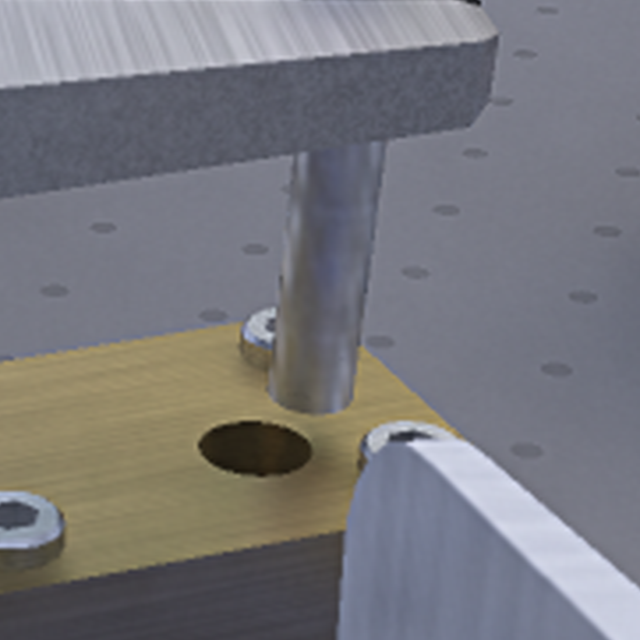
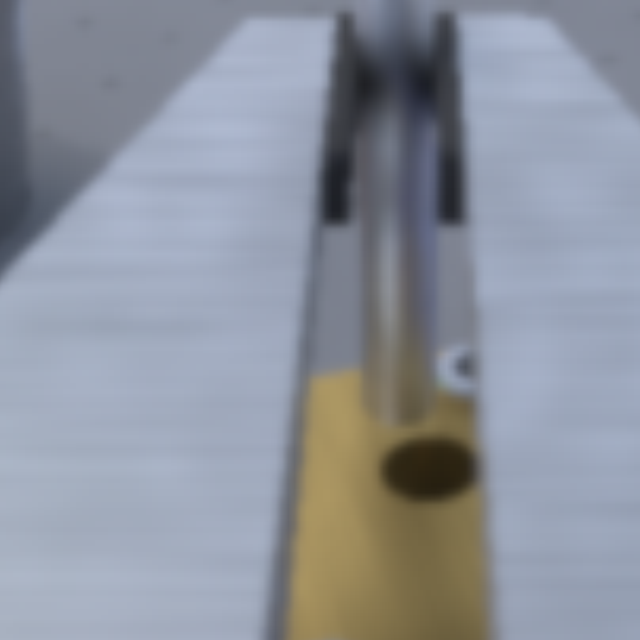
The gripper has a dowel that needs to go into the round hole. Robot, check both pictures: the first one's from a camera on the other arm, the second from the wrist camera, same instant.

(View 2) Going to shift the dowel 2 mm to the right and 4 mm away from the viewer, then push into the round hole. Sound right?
No. That move goes the wrong way. Tilt the dowel's rear end 2° to the left, pivoting on its bottom. Move the dowel 2 mm to the right and 4 mm toward the viewer. Then slide it straight in.
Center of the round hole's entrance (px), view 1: (255, 448)
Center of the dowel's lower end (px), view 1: (310, 393)
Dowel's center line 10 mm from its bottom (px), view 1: (325, 265)
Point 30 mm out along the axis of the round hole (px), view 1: (281, 36)
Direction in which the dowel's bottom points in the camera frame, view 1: [0.02, 0.87, 0.50]
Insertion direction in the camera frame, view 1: [0.05, 0.88, 0.46]
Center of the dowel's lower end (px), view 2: (399, 404)
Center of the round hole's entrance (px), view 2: (430, 468)
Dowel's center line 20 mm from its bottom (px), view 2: (397, 175)
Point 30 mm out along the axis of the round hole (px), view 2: (413, 119)
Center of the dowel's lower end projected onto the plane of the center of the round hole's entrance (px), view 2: (401, 435)
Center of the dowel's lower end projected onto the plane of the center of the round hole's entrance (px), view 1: (307, 430)
